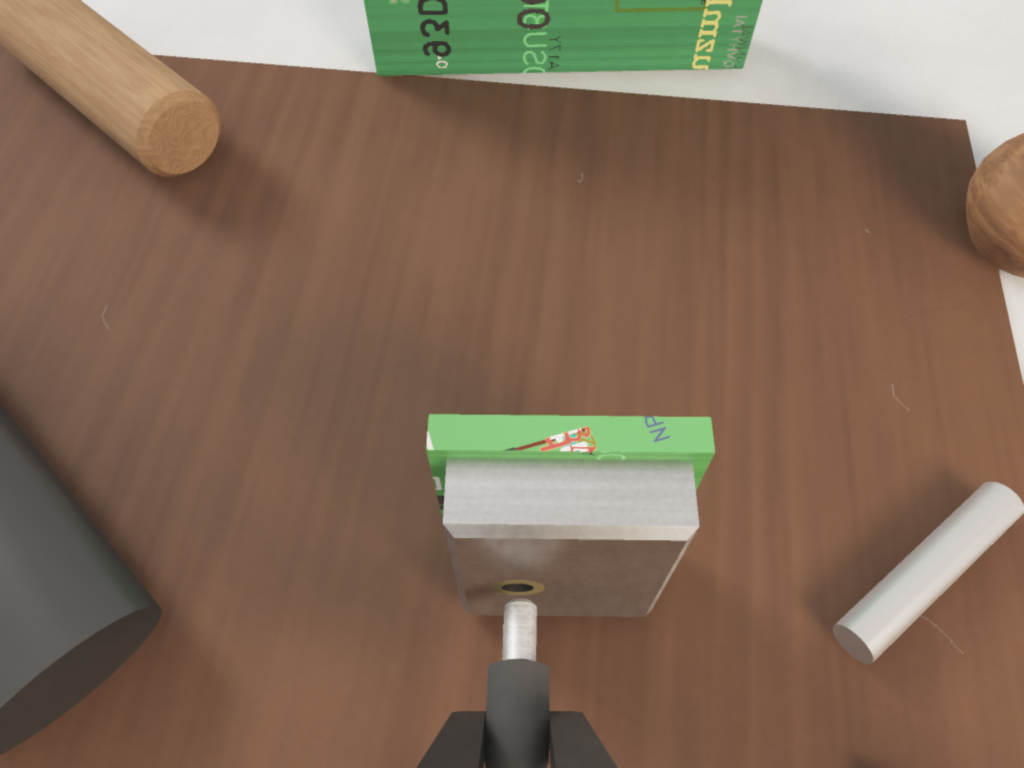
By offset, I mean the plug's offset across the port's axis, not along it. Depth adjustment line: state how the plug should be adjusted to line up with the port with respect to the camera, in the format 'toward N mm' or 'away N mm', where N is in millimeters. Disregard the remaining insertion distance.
away 3.6 mm

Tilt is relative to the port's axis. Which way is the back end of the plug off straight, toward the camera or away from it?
Toward the camera, by 6°.

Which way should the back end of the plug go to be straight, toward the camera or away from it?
Away from the camera, by 6°.
